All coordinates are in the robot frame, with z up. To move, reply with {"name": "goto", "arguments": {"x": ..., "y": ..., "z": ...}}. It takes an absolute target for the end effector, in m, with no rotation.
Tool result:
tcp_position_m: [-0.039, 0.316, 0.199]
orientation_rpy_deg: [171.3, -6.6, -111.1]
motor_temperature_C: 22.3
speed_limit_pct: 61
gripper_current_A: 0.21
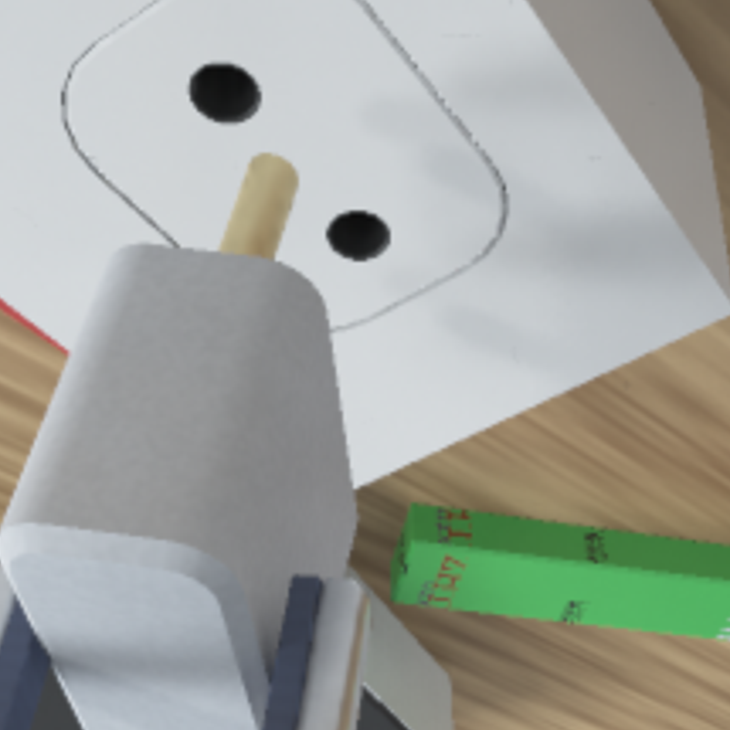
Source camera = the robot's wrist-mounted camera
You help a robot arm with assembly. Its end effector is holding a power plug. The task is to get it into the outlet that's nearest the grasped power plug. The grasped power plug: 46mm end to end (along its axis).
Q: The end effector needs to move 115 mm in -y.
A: {"name": "goto", "arguments": {"x": -0.039, "y": 0.201, "z": 0.199}}

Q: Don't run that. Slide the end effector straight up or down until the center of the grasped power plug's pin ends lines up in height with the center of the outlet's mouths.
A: {"name": "goto", "arguments": {"x": -0.039, "y": 0.316, "z": 0.189}}
